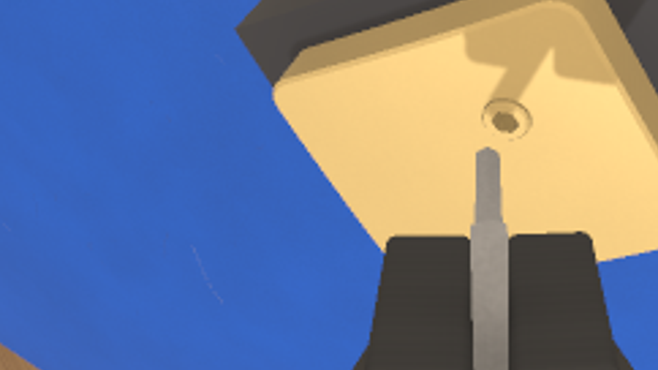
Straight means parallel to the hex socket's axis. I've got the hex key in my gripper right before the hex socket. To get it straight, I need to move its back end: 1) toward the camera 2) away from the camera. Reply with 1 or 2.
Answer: 2

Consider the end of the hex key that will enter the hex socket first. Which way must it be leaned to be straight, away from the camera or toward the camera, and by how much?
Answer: Toward the camera, 19°

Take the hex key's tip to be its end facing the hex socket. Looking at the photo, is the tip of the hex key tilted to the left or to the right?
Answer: To the left.

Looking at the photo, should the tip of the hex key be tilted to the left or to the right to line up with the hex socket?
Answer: To the right.
